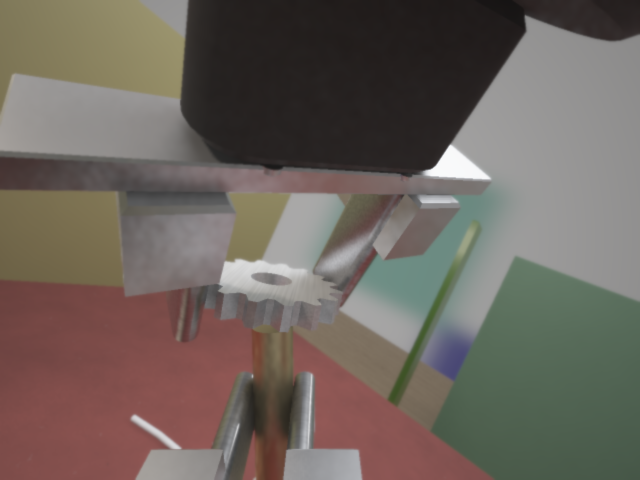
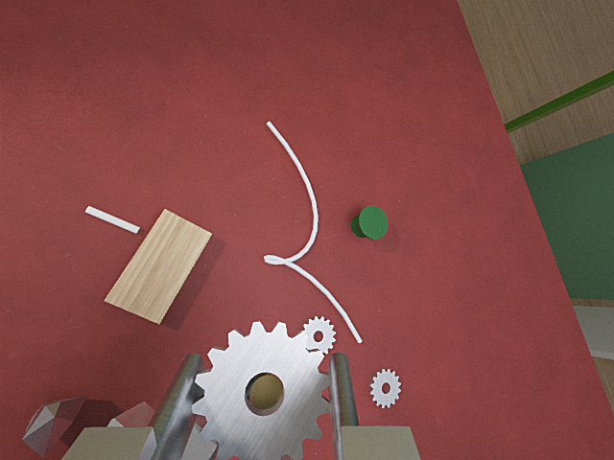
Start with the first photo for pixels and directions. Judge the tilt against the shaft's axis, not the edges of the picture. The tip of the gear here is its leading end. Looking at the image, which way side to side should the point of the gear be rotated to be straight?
Right
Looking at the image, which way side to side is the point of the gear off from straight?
Left
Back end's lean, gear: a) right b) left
a
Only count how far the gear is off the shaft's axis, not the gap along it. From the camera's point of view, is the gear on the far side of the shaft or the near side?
The far side
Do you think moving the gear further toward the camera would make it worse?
No
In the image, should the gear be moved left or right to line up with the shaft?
Right
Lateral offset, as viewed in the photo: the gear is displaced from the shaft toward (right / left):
Left
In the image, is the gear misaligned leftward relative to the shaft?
Yes
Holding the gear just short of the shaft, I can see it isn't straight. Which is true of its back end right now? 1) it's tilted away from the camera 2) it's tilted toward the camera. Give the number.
2
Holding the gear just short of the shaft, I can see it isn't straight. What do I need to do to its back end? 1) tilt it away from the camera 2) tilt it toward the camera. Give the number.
1
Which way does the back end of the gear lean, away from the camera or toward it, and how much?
Toward the camera, 2 degrees.
